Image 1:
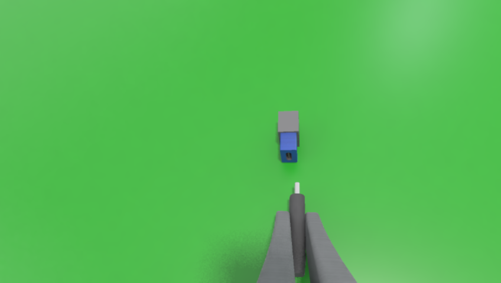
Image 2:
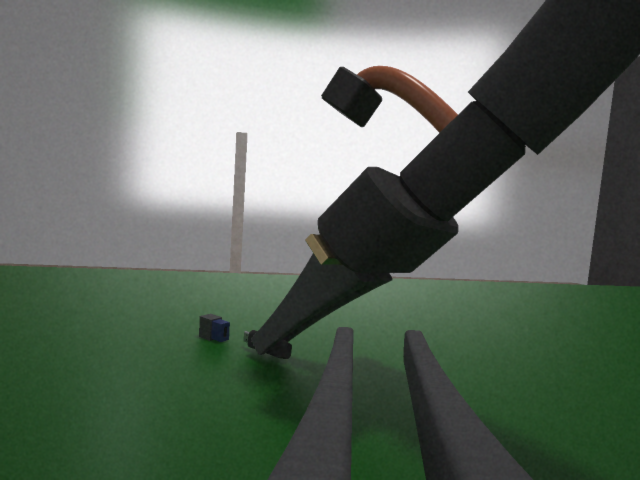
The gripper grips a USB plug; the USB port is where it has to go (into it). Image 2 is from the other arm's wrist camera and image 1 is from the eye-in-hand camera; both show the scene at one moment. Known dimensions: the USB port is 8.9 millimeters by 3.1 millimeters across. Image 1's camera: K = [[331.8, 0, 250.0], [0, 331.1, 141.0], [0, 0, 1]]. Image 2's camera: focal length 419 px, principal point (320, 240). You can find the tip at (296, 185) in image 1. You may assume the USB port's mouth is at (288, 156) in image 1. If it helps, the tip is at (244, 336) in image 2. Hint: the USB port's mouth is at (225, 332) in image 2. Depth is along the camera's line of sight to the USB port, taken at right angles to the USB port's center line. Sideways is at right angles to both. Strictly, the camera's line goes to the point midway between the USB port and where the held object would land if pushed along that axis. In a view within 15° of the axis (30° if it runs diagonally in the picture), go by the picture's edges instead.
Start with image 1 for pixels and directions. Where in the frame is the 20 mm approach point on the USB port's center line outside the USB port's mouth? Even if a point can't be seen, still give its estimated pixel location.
(288, 190)
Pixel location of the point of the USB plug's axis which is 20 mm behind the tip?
(297, 222)
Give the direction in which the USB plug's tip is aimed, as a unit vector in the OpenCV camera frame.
[0.07, -0.86, 0.50]
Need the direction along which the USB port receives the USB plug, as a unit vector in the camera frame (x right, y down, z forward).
[0.07, -0.86, 0.50]
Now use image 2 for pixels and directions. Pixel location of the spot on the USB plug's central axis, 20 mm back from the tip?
(263, 342)
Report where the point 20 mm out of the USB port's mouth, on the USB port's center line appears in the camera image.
(243, 338)
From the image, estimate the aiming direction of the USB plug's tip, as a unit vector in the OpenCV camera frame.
[-0.81, -0.11, 0.57]
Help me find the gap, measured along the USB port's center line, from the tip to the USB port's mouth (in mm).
17.1
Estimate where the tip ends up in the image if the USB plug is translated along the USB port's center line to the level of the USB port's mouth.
(229, 330)
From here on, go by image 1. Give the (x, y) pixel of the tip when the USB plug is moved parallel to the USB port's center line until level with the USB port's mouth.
(296, 156)
